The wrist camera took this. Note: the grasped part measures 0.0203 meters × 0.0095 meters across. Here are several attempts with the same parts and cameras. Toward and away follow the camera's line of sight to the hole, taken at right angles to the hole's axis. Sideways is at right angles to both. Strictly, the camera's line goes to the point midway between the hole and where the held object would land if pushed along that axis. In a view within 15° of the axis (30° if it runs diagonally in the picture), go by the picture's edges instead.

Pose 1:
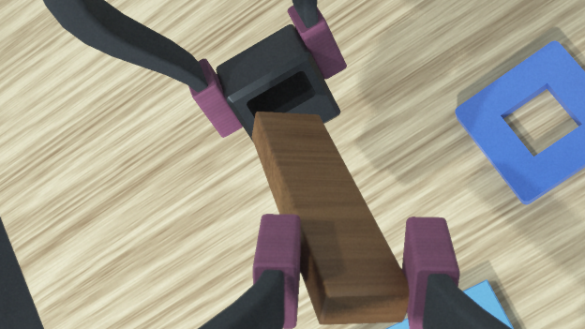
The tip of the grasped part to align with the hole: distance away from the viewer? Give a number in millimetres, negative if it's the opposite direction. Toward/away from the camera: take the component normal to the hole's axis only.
3.4
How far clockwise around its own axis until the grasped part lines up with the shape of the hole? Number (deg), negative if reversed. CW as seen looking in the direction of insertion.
-37

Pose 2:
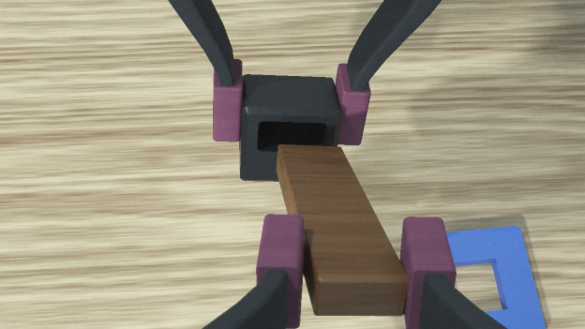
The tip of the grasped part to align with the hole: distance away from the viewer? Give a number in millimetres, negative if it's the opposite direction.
-4.8
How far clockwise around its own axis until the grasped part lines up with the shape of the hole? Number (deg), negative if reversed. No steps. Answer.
-2

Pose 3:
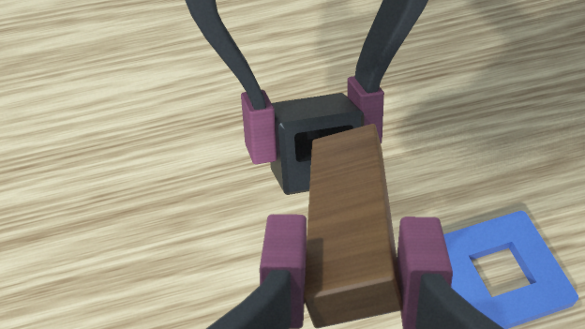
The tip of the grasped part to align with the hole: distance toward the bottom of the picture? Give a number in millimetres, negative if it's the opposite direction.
10.9
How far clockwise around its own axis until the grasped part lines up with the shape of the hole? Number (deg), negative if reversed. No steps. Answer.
14

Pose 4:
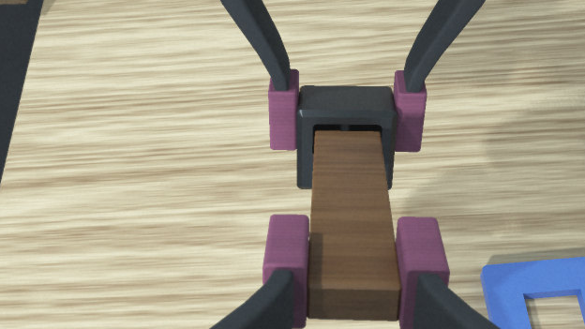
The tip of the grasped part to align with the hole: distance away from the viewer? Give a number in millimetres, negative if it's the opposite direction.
0.0
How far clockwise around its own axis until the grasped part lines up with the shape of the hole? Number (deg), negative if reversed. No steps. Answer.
0

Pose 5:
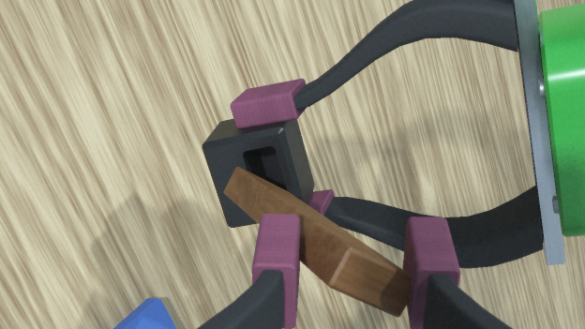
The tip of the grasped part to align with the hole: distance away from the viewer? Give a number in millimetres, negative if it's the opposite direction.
-1.9
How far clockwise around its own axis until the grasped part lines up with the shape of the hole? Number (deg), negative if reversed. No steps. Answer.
44

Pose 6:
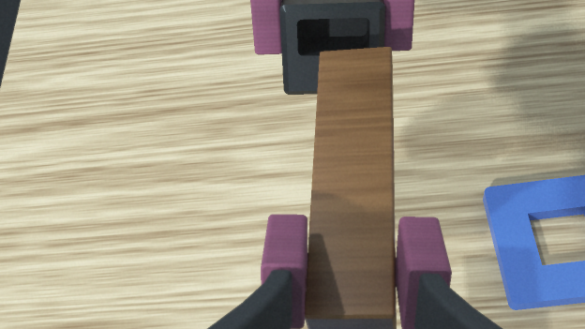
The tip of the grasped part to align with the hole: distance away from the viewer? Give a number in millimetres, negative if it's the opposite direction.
-2.5
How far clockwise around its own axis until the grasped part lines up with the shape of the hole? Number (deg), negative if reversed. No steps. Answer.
5

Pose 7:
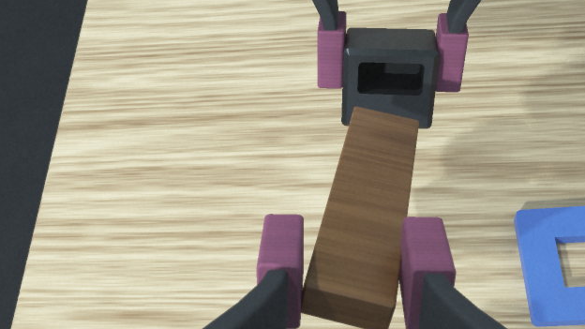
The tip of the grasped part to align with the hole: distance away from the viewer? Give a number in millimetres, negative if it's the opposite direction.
-4.0
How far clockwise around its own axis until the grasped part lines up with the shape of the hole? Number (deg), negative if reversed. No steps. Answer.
-9

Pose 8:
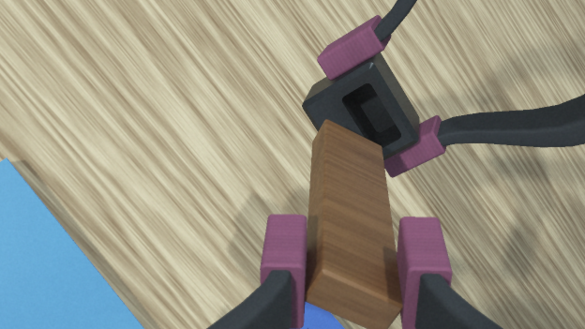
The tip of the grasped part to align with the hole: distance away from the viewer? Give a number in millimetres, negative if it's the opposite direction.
-4.9
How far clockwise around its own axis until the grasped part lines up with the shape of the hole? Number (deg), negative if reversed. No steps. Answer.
29
